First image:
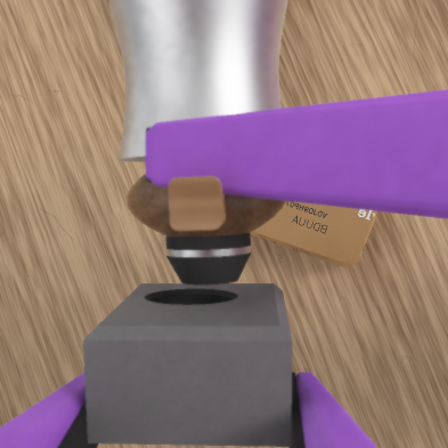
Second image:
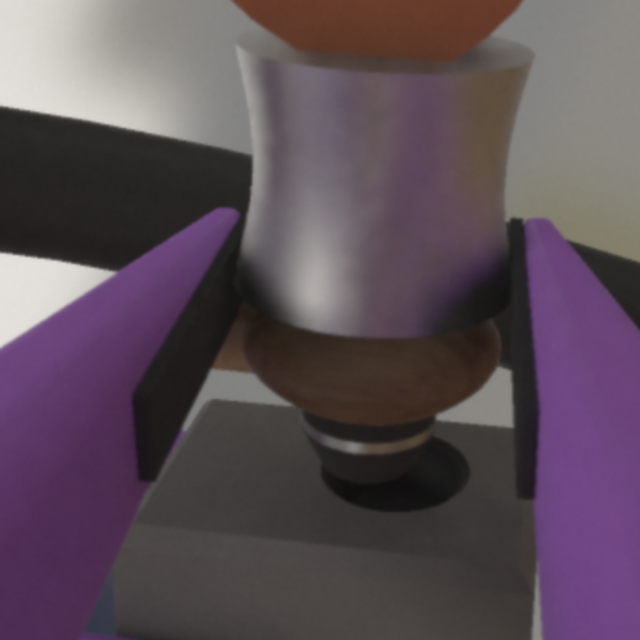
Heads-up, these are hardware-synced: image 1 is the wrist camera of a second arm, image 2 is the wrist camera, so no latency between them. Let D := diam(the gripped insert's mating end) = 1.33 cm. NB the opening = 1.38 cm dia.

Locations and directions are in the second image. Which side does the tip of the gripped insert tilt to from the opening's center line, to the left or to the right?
left
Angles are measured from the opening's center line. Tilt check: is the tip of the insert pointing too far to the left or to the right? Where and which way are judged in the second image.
left
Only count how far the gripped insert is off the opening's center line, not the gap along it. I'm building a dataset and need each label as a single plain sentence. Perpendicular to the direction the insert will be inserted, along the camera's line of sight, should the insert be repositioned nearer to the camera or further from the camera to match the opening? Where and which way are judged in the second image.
It should be repositioned further from the camera.
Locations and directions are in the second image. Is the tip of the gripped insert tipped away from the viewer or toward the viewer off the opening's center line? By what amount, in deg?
1.4° toward
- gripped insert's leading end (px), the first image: [209, 281]
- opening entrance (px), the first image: [191, 296]
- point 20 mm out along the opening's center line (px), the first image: [189, 170]
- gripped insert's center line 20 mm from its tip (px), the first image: [204, 151]
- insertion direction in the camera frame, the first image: [0.01, 0.98, 0.21]
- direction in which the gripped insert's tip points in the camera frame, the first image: [0.04, 0.98, 0.18]
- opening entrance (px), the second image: [395, 468]
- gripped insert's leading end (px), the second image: [366, 458]
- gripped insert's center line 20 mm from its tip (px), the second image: [375, 271]
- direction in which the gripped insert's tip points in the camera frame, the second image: [-0.05, 0.96, 0.28]
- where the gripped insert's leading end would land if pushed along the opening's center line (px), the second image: [366, 483]
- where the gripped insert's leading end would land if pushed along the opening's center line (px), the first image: [209, 298]
